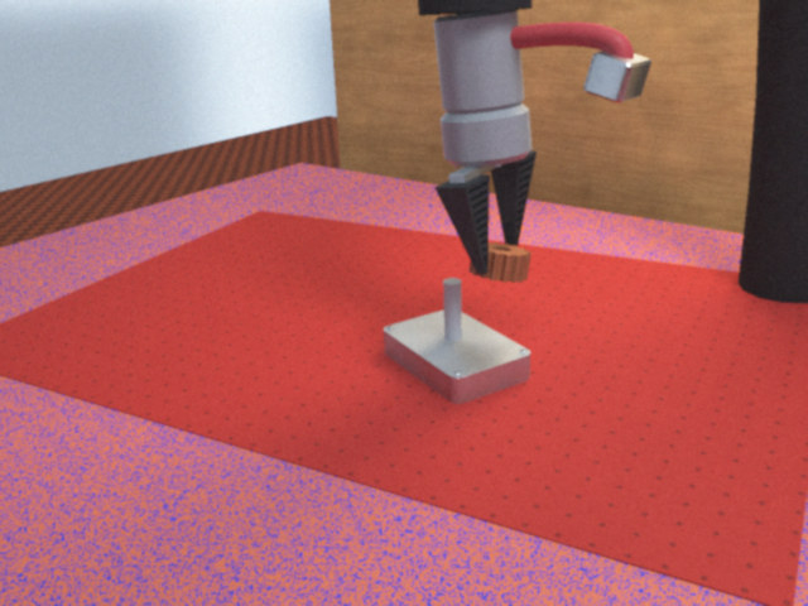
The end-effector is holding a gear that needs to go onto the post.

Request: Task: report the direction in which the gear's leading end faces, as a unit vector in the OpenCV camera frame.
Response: [-0.12, 0.96, 0.26]
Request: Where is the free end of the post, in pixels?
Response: [452, 281]
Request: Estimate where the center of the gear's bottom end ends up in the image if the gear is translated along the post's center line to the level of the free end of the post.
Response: [497, 280]
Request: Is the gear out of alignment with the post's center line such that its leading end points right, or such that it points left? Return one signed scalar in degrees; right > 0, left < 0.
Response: -8.4
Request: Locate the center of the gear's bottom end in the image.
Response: [497, 274]
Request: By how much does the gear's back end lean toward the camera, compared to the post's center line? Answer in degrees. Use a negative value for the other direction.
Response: -7.9
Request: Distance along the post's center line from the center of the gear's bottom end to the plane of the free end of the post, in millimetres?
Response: 4.3 mm
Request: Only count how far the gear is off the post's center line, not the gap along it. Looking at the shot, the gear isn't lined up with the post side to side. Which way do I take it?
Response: Left
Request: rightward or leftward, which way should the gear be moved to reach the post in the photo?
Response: leftward
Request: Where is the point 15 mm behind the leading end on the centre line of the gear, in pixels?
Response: [501, 254]
